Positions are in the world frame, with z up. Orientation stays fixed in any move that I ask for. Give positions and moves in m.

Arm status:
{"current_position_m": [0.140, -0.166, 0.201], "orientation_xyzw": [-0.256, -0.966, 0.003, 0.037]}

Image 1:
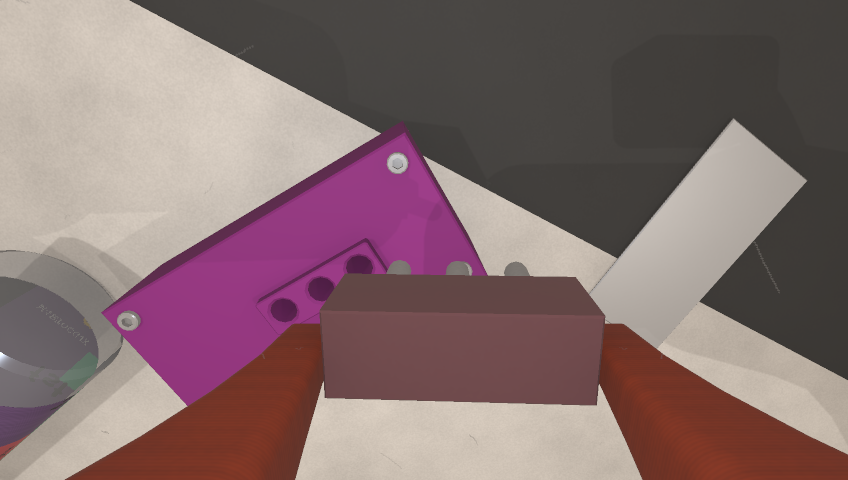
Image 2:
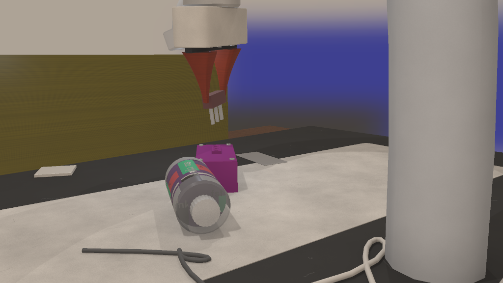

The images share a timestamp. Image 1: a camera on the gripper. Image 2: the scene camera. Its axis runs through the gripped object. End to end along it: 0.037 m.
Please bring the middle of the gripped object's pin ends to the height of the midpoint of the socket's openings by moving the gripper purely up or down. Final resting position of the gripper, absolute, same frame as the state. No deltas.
[0.140, -0.166, 0.174]
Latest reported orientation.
[-0.256, -0.966, 0.003, 0.037]
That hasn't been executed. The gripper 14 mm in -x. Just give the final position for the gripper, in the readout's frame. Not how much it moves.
[0.126, -0.166, 0.201]
